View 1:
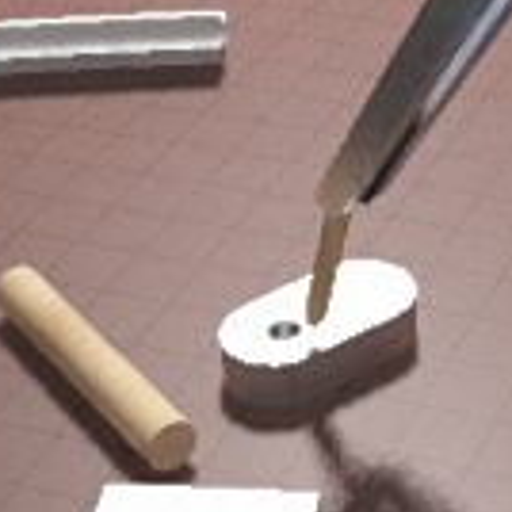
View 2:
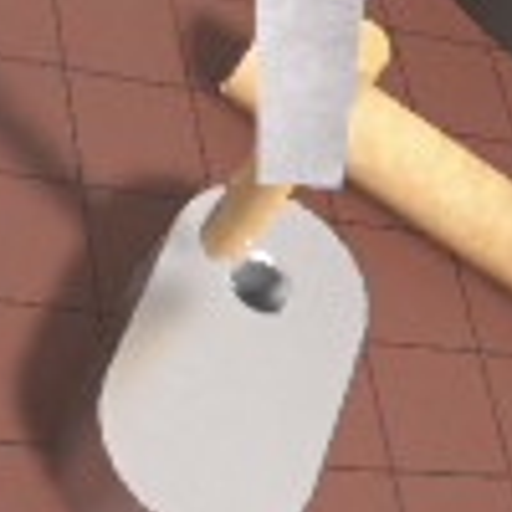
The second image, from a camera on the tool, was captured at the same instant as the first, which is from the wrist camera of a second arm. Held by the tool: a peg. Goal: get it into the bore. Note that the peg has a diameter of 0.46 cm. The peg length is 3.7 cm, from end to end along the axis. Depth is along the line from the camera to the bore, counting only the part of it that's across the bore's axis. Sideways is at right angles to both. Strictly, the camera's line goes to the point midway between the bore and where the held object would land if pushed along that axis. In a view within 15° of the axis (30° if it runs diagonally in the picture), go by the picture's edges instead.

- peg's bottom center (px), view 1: (312, 324)
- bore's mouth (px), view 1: (283, 329)
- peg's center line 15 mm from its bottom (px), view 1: (329, 253)
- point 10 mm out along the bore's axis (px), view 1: (280, 284)
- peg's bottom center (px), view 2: (214, 248)
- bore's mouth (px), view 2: (261, 282)
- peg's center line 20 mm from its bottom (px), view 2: (286, 149)
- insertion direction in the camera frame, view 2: [-0.37, 0.64, 0.67]
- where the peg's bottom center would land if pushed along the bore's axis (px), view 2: (199, 266)
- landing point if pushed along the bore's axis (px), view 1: (313, 339)
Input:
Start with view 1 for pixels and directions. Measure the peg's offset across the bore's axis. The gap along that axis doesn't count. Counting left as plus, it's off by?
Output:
-5.3 mm
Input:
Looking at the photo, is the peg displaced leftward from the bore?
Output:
No
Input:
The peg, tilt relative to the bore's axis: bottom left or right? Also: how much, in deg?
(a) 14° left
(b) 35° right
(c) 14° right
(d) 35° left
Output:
a
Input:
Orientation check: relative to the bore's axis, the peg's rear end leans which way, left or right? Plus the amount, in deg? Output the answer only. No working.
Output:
14° right
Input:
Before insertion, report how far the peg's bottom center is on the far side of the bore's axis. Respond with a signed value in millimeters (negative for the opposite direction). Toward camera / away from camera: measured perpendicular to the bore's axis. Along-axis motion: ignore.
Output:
-3.7
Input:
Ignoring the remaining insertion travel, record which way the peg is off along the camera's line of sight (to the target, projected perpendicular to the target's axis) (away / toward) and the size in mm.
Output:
Toward, 3.7 mm
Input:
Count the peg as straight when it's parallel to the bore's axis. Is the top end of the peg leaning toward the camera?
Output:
No
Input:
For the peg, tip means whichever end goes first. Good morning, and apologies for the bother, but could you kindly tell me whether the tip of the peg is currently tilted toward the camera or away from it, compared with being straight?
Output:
Toward
